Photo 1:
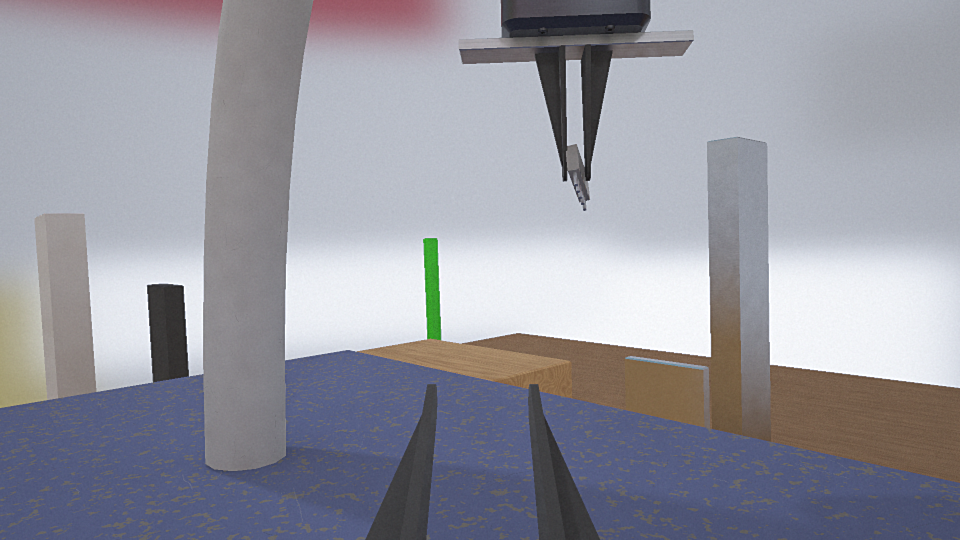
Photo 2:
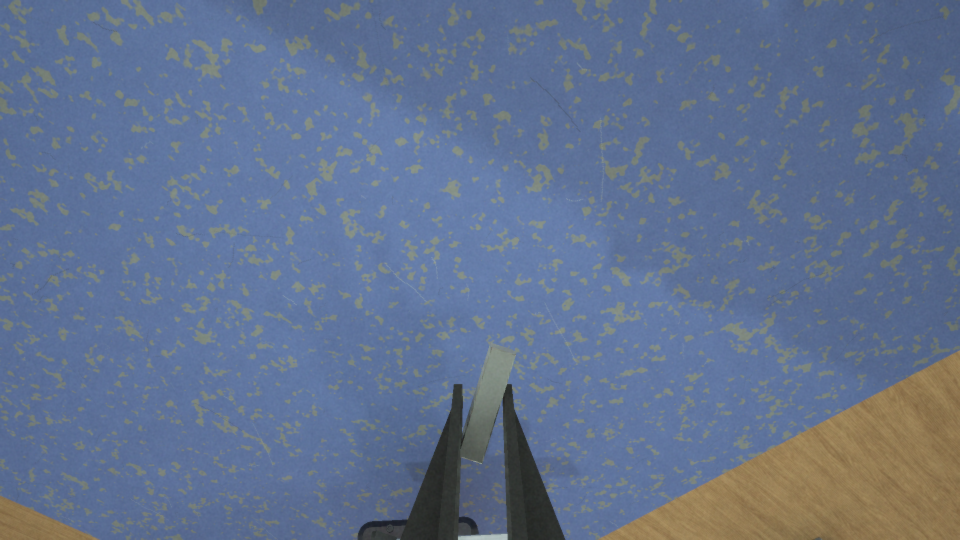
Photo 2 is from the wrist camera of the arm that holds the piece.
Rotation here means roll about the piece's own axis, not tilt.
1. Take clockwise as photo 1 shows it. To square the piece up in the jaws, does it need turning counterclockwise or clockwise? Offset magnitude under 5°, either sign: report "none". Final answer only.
Clockwise
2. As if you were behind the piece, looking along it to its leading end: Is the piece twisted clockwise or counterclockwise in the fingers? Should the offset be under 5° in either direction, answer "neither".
Clockwise
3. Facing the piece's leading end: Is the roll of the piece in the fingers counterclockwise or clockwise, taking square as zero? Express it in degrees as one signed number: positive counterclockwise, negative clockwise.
17.5
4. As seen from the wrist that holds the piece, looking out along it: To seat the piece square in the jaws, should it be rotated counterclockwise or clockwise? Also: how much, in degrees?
17.5° counterclockwise
